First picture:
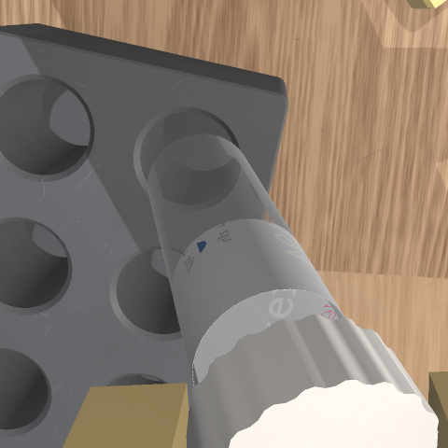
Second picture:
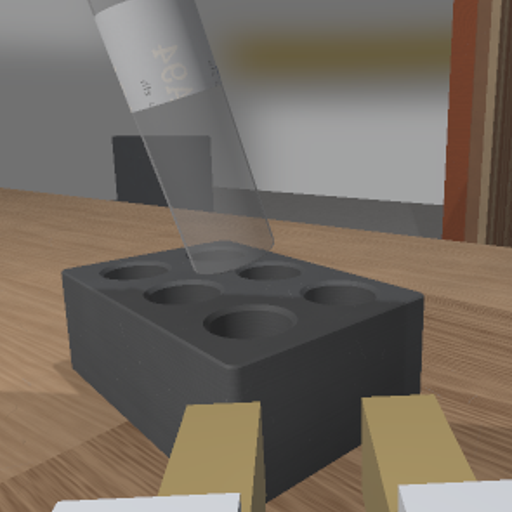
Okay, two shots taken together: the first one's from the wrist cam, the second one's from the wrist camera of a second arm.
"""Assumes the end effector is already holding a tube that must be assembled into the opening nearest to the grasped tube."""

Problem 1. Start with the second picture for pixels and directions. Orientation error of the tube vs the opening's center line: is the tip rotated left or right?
right
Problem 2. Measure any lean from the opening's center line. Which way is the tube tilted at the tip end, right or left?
Right
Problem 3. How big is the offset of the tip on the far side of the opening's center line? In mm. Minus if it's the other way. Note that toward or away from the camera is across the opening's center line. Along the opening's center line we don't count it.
-4.2
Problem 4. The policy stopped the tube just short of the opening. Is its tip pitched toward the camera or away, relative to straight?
Its tip is pitched away from the camera.
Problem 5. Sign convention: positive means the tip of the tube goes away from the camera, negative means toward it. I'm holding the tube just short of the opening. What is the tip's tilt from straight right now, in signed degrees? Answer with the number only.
5
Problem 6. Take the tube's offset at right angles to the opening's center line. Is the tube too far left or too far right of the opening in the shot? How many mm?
Left, 4.3 mm
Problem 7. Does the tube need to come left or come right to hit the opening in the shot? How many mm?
Right, 4.3 mm
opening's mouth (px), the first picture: x=187, y=160
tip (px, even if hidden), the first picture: x=199, y=181
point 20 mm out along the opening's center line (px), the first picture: x=178, y=176
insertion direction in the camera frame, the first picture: [-0.03, -0.23, 0.97]
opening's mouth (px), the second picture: x=250, y=320
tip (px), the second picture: x=235, y=256
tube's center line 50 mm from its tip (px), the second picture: x=179, y=104
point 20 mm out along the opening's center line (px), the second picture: x=248, y=263
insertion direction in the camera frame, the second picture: [0.01, 0.98, 0.22]
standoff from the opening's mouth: 23.7 mm
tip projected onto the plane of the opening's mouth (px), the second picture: x=237, y=325
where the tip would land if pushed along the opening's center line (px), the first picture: x=207, y=161
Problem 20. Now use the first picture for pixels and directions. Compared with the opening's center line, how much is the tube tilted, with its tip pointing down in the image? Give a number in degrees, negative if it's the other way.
-9
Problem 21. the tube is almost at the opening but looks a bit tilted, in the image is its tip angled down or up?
its tip is angled up.
